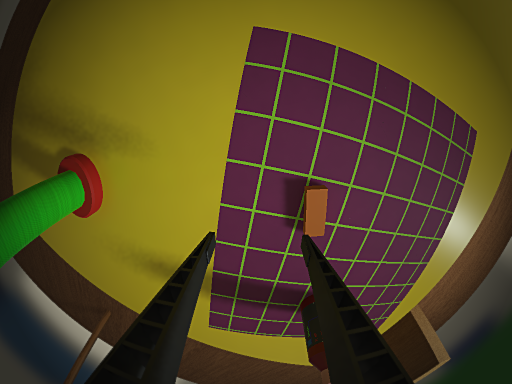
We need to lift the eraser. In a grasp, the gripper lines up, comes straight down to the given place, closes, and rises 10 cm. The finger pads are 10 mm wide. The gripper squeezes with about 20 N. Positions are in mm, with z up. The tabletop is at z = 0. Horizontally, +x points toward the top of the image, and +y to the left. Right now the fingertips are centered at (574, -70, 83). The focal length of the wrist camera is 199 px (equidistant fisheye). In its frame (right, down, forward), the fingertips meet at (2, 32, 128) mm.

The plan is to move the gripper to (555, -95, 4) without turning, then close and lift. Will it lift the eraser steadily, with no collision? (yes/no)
no
